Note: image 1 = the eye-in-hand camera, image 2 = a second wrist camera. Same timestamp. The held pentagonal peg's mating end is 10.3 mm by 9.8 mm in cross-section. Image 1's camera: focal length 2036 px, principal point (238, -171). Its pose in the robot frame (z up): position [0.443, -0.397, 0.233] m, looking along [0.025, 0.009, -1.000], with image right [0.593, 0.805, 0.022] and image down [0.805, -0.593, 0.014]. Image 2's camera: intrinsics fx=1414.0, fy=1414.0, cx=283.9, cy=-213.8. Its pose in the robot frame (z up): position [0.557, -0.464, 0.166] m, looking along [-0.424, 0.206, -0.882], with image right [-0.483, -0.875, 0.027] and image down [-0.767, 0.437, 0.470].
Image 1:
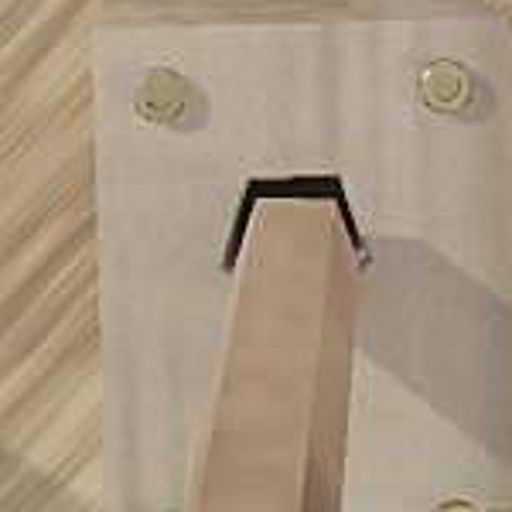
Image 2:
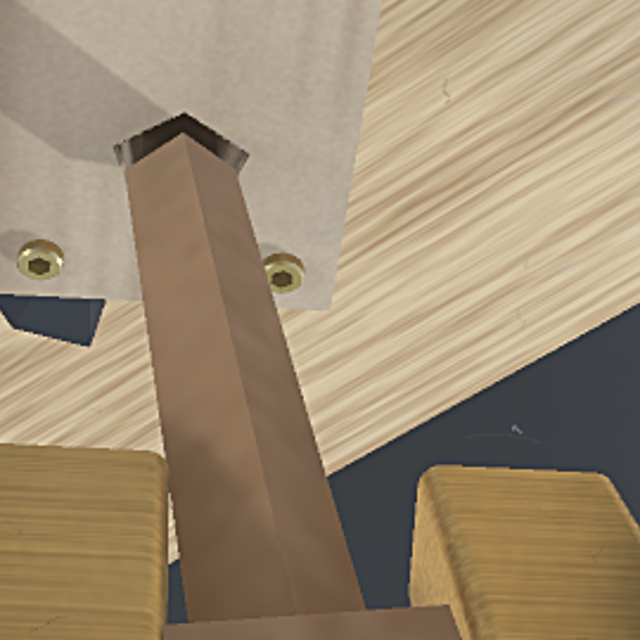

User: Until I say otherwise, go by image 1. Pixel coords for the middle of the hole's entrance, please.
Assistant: (295, 240)
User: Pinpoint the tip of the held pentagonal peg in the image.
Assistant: (297, 247)
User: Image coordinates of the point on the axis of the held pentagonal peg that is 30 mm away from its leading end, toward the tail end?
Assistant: (266, 459)
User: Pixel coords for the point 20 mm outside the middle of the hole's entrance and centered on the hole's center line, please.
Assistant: (309, 299)
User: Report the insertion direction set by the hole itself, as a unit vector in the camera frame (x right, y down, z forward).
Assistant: [-0.02, -0.01, 1.00]
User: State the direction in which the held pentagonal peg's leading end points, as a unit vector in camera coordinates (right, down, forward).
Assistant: [0.10, -0.28, 0.95]
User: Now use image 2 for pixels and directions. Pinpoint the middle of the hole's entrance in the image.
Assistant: (180, 166)
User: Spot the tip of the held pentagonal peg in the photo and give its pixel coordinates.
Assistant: (179, 186)
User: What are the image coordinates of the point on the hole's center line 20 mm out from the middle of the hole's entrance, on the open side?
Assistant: (170, 339)
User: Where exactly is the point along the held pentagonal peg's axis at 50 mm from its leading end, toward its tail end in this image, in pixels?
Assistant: (268, 606)
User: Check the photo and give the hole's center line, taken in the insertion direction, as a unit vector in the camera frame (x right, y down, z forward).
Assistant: [-0.03, -0.47, 0.88]
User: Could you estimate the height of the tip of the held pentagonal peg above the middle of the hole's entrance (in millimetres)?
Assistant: 2.6 mm
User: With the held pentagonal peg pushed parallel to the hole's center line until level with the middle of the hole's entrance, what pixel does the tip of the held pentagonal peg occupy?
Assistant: (180, 166)
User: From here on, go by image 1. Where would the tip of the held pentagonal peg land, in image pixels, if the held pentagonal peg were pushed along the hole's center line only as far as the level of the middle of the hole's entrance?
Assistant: (295, 240)
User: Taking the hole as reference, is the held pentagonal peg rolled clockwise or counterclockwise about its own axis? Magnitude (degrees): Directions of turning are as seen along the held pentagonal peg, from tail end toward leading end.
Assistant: clockwise, 0.4°
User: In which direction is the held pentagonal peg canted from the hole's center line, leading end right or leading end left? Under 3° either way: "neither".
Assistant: right
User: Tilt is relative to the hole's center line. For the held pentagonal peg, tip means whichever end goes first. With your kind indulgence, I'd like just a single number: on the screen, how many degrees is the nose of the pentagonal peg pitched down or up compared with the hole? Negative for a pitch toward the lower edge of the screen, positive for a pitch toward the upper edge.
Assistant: +15.6°
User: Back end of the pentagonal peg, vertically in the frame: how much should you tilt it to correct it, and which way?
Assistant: 15.6°, up
